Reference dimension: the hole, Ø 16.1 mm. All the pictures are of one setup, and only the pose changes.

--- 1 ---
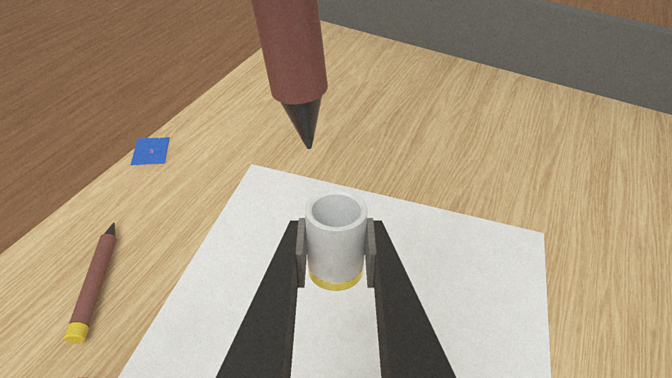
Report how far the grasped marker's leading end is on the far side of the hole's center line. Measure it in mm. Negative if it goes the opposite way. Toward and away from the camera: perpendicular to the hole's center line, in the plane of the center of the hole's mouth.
+3.0
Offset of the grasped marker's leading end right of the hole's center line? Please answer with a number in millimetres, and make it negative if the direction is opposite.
-8.1
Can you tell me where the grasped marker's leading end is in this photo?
x=309, y=147
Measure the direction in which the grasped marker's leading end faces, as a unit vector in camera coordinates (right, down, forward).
[0.09, 0.74, 0.67]

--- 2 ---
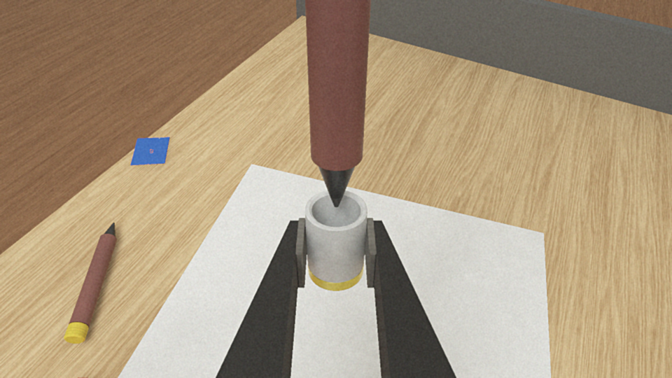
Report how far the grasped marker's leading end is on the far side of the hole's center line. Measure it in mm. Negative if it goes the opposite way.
+0.2
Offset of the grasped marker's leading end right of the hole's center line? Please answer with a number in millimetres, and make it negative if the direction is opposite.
0.0
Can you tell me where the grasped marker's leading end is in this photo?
x=336, y=205
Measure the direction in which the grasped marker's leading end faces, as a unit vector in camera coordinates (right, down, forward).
[-0.01, 0.78, 0.63]

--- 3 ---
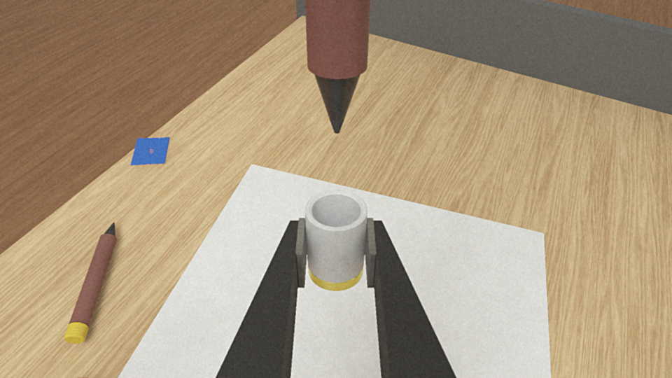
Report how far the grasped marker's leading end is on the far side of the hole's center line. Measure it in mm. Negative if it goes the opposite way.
0.0
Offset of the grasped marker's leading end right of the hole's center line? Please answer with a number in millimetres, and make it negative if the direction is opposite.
0.0
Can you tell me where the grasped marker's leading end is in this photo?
x=336, y=132
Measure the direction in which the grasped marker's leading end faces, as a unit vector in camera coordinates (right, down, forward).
[-0.01, 0.78, 0.63]

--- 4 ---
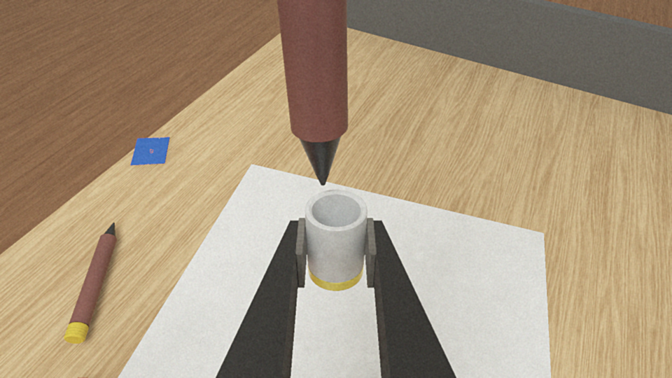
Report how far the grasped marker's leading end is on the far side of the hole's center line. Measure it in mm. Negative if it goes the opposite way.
-5.3
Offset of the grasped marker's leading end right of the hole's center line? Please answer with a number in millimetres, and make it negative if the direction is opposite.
-4.1
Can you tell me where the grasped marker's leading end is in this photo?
x=322, y=184
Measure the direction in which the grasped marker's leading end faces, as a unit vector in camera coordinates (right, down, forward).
[0.03, 0.77, 0.63]

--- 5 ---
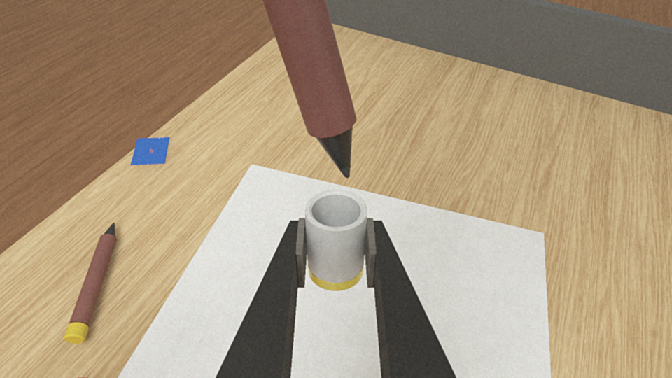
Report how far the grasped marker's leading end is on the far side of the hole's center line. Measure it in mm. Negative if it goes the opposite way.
+6.6
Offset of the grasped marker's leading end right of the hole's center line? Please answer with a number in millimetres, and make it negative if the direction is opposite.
+3.5
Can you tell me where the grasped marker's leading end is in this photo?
x=347, y=176
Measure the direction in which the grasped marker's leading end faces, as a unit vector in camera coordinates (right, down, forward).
[0.25, 0.78, 0.57]

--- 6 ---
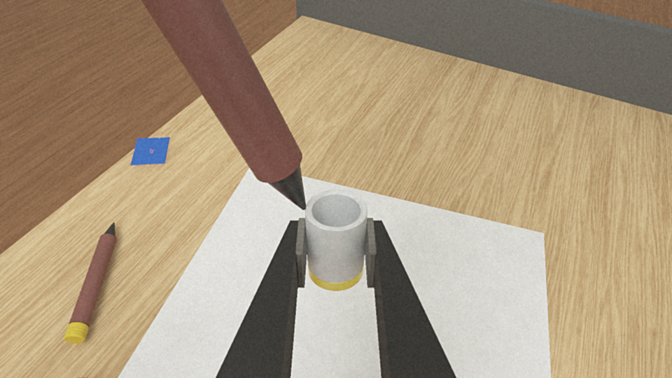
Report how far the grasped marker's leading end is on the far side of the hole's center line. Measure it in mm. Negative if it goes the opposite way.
-0.2
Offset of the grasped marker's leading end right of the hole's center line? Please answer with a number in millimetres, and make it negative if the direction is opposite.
-10.4
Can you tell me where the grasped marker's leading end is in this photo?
x=304, y=208
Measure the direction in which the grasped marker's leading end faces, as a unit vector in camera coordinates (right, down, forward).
[0.34, 0.68, 0.65]

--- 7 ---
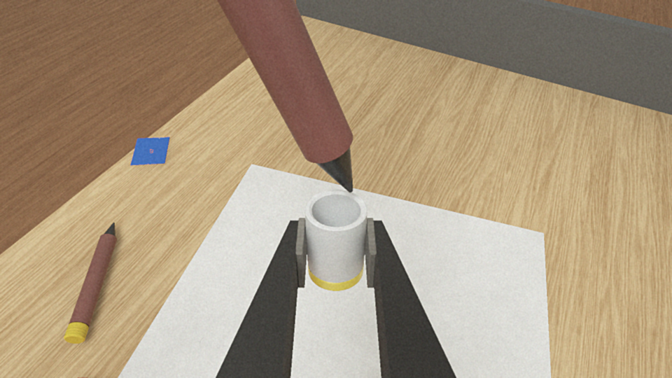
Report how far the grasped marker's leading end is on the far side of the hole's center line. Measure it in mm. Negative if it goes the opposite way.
+0.3
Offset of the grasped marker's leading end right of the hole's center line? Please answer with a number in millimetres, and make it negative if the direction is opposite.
+4.6
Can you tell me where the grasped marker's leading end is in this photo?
x=350, y=190
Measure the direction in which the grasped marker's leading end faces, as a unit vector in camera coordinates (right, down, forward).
[0.35, 0.67, 0.65]

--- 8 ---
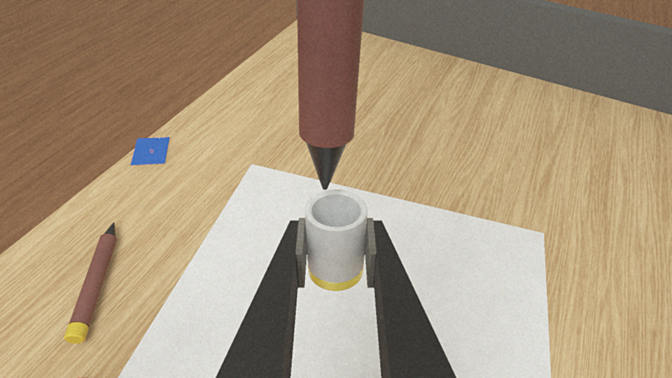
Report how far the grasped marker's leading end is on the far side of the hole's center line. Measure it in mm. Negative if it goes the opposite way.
-2.7
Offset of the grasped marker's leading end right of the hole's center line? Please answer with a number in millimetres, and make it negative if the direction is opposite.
-3.5
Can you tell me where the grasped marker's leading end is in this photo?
x=324, y=188
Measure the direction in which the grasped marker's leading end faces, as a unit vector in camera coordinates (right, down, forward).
[-0.04, 0.78, 0.62]
